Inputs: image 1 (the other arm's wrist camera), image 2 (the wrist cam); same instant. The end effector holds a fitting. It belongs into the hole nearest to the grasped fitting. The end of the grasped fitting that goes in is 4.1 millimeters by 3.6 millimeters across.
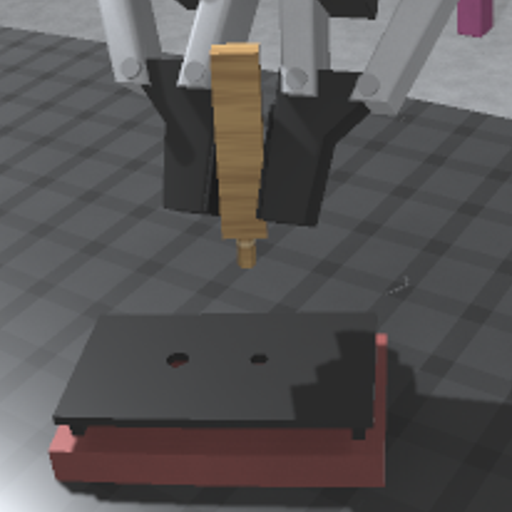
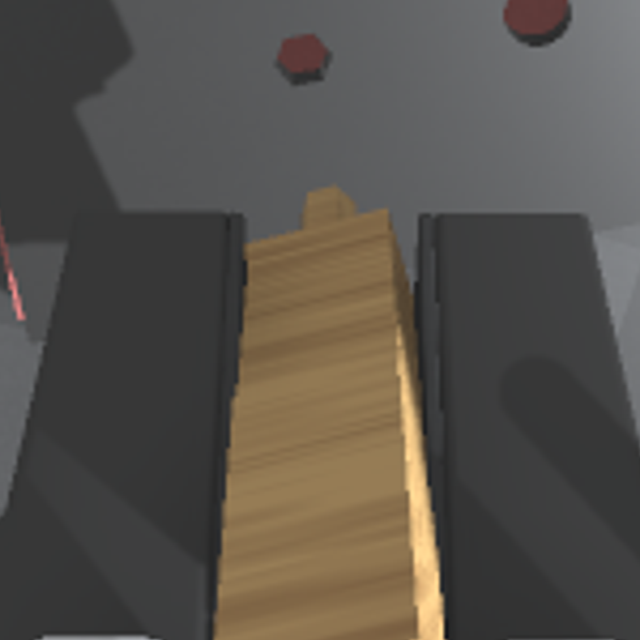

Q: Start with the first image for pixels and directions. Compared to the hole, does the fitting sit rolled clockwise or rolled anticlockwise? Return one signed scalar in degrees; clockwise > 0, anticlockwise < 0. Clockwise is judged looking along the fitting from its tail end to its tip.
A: -5

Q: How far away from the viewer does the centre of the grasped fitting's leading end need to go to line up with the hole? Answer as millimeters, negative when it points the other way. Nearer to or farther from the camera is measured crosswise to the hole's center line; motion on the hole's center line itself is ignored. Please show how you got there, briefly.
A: The first image: tip at (247, 264), hole at (259, 359)
The second image: tip at (328, 210), hole at (303, 60)
Let g be the gap along the axis, d the offset away from the first image's camera, and s the offset to the right in the first image
s ≈ -0.4 mm
In the first image it looks 21.3 mm out along the axis: 0.82 g + 0.57 d = 21.3
In the second image it looks 10.5 mm out along the axis: 0.39 g + 0.89 d + 0.24 s = 10.5
Solving: g = 25.5 mm, d = 0.8 mm
Answer: -0.8

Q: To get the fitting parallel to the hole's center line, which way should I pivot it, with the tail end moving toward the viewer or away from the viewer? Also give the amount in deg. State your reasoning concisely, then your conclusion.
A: Tip at (247, 264)
50 mm back along its center line: (234, 51)
If it were straight, that would be at (223, 50)
The difference has a component of 1.7 px toward the viewer
At about 1.39 px/mm, that's 1.7 / 1.39 = 1.2 mm
Its tail end leans asin(1.2 / 50) = 1° that way, so its tip points away from the viewer
Answer: away, 1°
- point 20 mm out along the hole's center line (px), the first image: (251, 286)
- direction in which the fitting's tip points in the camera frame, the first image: [0.05, 0.87, 0.50]
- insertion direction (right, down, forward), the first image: [0.10, 0.87, 0.47]
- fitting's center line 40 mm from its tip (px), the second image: (332, 575)
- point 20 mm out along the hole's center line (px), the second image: (314, 167)
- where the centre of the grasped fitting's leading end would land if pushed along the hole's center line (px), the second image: (311, 68)
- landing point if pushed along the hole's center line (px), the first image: (257, 356)
